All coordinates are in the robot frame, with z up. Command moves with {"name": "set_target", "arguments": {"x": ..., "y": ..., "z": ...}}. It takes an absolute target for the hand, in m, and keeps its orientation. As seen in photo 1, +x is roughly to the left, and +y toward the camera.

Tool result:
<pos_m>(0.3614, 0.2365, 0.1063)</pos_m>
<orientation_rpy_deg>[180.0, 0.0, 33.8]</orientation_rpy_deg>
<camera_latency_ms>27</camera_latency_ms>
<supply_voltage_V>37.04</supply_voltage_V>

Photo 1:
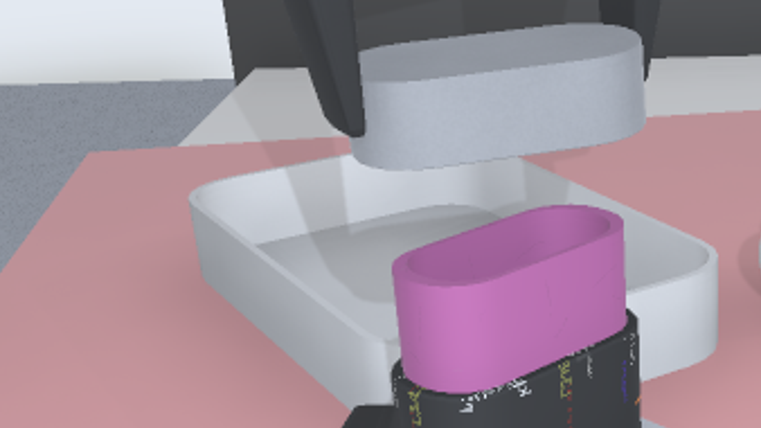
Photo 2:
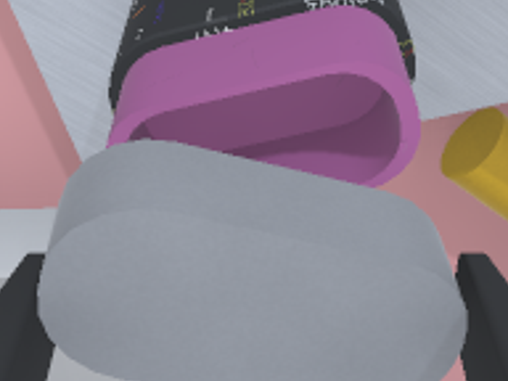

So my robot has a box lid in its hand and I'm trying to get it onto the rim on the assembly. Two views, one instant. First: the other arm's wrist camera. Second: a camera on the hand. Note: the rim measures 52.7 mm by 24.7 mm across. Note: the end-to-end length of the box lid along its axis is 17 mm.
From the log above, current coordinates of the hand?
(0.3614, 0.2365, 0.1063)
